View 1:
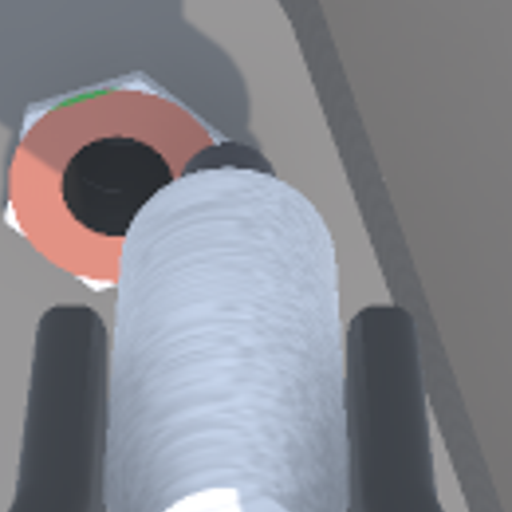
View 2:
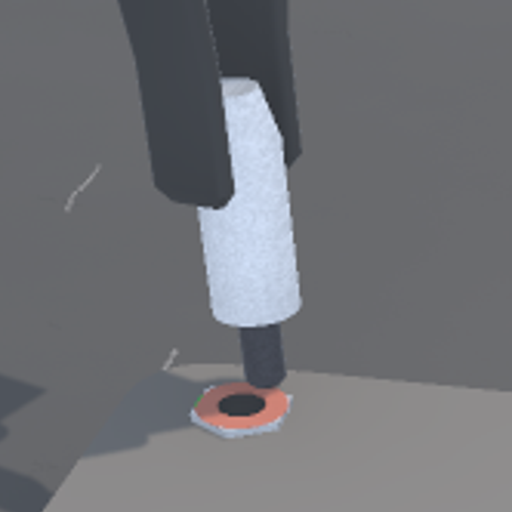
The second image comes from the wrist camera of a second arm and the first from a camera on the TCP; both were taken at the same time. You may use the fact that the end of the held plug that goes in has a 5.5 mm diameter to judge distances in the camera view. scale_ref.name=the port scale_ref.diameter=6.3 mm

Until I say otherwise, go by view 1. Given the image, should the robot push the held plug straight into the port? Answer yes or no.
No. Tilt the held plug's tail end 4.1 deg further from the camera, pivoting on its tip. Shift the held plug 6.2 mm to the left and 0.6 mm further from the camera. Then push it straight in.
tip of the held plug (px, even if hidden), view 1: (228, 182)
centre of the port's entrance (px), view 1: (117, 186)
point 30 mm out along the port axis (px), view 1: (98, 490)
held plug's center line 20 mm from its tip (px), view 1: (227, 346)
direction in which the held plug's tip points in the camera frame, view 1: [0.00, -0.26, 0.97]
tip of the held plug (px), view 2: (266, 382)
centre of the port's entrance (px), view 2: (241, 405)
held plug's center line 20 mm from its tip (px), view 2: (248, 243)
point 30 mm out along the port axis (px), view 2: (227, 192)
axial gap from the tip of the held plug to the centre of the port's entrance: 0.3 mm
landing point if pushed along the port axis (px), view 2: (266, 384)
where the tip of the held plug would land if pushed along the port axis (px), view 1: (228, 179)
